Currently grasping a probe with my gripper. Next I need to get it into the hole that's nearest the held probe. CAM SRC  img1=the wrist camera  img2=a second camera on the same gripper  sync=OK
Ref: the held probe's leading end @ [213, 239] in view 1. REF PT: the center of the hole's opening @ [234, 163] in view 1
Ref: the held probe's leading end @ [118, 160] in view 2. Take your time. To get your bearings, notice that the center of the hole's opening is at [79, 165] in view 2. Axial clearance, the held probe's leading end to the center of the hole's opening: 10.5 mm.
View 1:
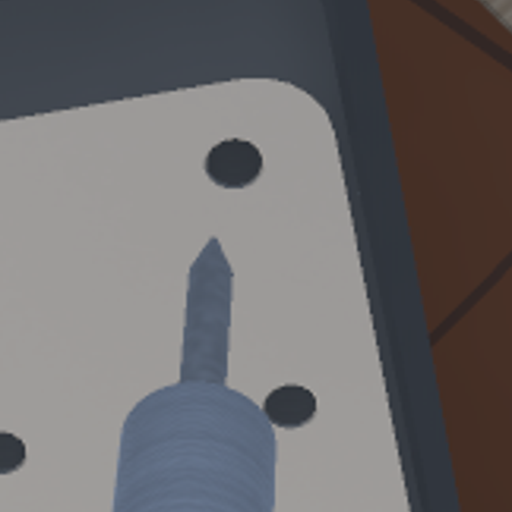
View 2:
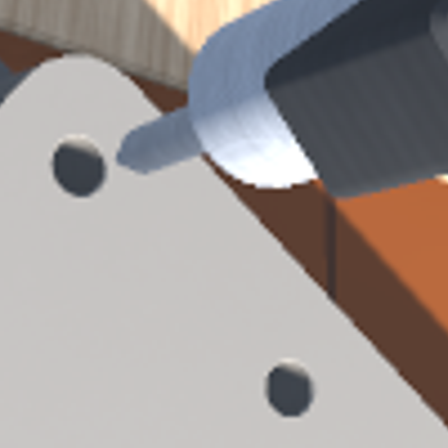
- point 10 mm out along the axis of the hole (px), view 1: [237, 236]
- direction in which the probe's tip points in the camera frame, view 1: [0.05, -0.60, 0.80]
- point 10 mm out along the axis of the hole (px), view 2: [134, 150]
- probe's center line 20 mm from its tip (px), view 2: [226, 117]
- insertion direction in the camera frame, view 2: [-0.52, -0.02, 0.85]
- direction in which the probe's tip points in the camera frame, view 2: [-0.45, 0.00, 0.89]
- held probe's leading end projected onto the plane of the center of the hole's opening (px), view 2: [61, 176]
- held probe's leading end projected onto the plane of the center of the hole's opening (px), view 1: [211, 162]

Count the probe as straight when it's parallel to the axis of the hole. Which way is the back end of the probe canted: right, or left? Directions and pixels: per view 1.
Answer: It's canted left.

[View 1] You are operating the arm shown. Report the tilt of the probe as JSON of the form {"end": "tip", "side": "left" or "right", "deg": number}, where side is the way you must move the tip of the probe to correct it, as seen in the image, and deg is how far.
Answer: {"end": "tip", "side": "left", "deg": 3.0}

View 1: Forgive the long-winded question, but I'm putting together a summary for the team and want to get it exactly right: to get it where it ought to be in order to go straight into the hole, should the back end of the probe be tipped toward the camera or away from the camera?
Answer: Away

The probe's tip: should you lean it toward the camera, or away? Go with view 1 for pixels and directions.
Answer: toward

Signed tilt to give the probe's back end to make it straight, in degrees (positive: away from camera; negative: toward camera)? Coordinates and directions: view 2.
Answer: +4.0°
